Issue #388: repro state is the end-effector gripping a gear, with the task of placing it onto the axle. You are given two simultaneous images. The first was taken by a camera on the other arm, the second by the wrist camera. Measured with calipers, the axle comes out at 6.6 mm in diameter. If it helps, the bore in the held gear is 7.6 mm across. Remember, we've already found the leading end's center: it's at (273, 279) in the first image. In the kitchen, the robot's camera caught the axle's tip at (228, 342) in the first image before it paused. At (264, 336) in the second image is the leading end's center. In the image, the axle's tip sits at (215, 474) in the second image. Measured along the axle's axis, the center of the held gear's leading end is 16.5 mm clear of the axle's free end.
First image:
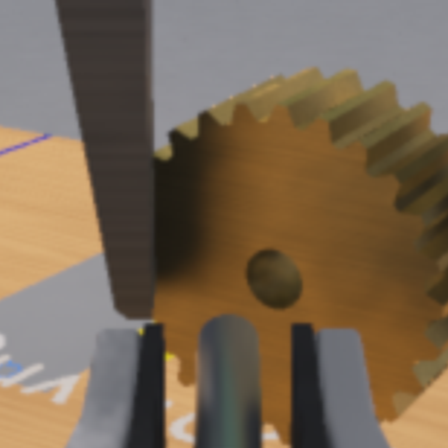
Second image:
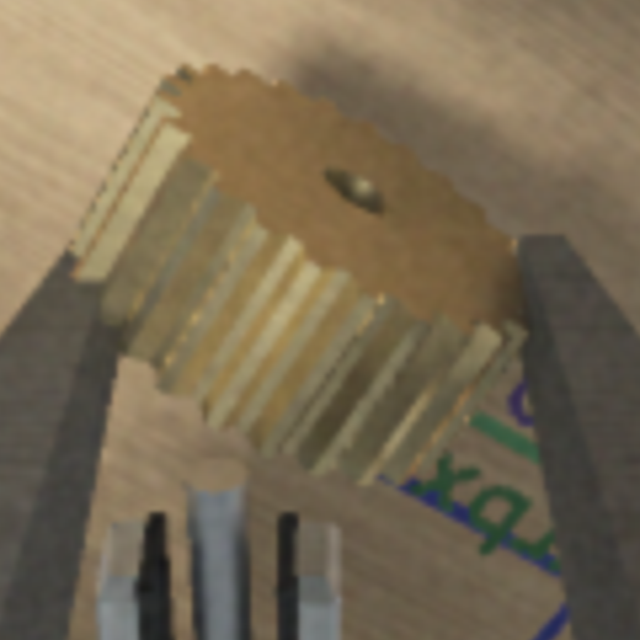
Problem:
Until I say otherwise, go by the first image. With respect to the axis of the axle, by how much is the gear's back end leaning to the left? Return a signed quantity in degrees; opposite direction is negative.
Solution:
-30.2
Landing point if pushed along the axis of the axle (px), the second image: (266, 475)
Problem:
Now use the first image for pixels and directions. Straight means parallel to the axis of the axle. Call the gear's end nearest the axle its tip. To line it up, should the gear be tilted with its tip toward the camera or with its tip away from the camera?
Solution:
Tilt it 1.6° with its tip away from the camera.
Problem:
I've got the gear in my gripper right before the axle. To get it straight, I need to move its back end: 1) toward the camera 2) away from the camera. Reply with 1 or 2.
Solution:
1
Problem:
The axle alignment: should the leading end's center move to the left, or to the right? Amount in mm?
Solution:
Left, 5.3 mm
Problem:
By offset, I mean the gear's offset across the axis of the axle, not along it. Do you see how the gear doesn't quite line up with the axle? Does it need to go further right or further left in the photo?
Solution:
It needs to go further left.
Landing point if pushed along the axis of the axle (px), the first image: (278, 341)
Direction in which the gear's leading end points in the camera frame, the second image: [-0.50, 0.78, 0.38]
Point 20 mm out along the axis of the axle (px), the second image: (209, 304)
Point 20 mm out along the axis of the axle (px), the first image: (228, 268)
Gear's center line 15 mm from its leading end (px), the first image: (331, 238)
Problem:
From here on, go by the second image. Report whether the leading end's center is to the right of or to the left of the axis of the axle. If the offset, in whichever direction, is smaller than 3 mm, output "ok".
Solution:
Right
